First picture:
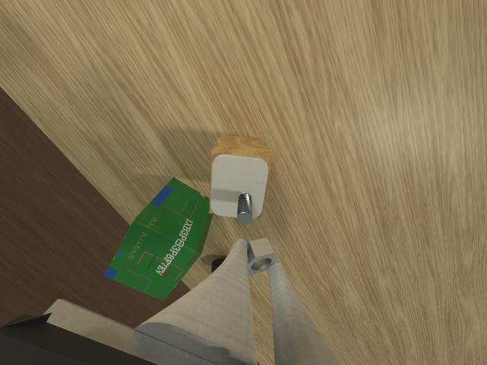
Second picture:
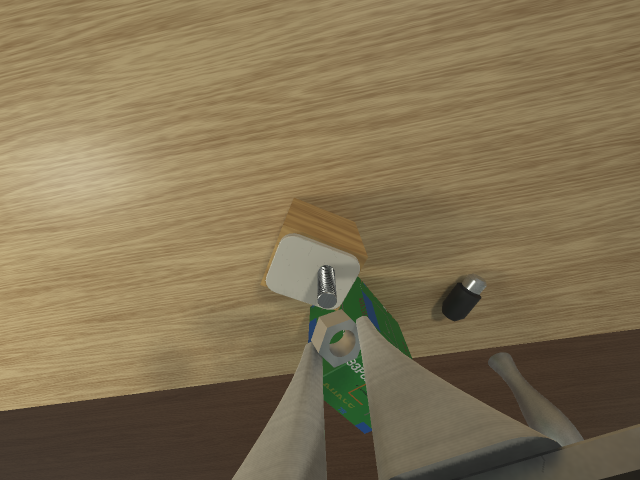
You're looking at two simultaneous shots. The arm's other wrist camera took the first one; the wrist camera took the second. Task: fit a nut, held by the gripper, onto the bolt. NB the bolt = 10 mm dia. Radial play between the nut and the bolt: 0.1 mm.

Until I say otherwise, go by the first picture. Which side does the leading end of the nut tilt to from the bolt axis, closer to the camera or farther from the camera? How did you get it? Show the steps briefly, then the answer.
Leading end at (254, 248)
10 mm back along its center line: (262, 267)
If it were straight, that would be at (255, 264)
The difference has a component of 4.4 px farther from the camera
At about 1.6 px/mm, that's 4.4 / 1.6 = 2.8 mm
Its rear end leans asin(2.8 / 10) = 16° that way, so its leading end points closer to the camera
Final answer: Closer
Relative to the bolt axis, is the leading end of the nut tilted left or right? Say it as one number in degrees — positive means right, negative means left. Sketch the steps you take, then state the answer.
Leading end at (254, 248)
10 mm back along its center line: (262, 267)
If it were straight, that would be at (255, 264)
The difference has a component of 7.0 px right
At about 2.2 px/mm, that's 7.0 / 2.2 = 3.2 mm
Its rear end leans asin(3.2 / 10) = 19° that way, so its leading end points left
Final answer: -19
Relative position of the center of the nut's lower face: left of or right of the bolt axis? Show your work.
Leading end at (254, 248), bolt at (244, 218)
Gap along the axis ≈ 24.9 mm
Pushed straight on, it lands at (253, 219)
Its miss has a component of 8.8 px right
Scale that way ≈ 1.61 px/mm
Offset = 8.8 / 1.61 = 5.5 mm
Final answer: Right
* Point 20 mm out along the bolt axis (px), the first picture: (244, 241)
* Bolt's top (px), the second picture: (327, 301)
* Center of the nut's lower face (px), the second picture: (333, 331)
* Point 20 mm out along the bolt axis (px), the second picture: (328, 332)
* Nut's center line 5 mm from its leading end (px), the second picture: (338, 338)
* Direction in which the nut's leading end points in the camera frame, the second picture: [-0.35, -0.16, 0.92]
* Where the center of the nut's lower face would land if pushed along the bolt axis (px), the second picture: (330, 292)
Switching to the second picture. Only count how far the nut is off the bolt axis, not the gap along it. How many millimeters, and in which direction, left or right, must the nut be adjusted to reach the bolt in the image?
1.9 mm, left
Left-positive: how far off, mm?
-1.9 mm
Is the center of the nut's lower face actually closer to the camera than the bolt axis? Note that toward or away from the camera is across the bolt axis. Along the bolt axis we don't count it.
Yes
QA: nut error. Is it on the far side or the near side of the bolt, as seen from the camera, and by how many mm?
Near side, 5.1 mm
